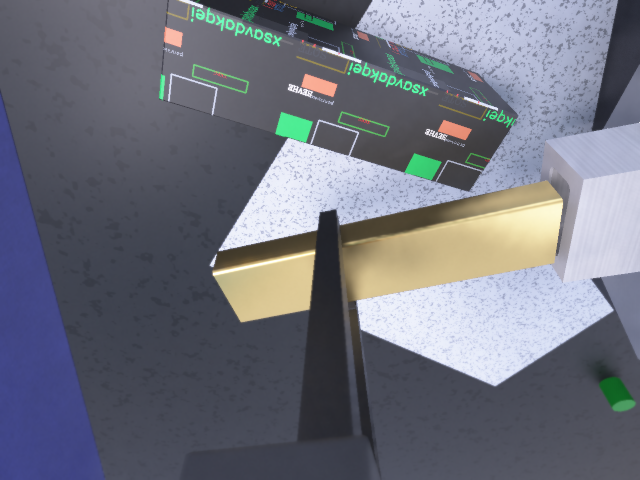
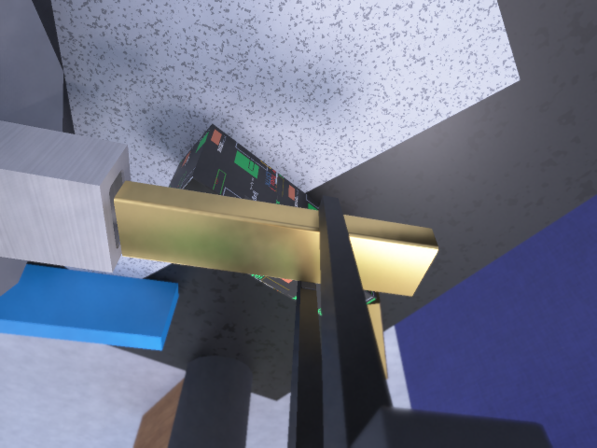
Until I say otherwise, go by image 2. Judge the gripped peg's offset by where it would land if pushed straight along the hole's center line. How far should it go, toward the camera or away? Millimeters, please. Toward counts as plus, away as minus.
-4.0 mm

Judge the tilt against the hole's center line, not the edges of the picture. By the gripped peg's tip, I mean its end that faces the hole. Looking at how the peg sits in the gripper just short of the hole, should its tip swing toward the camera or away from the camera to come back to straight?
Its tip should swing 2° toward the camera.

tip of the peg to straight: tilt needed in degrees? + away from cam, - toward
-2°

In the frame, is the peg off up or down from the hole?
down

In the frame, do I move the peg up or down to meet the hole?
up

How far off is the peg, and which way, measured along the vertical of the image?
3.5 mm toward the bottom
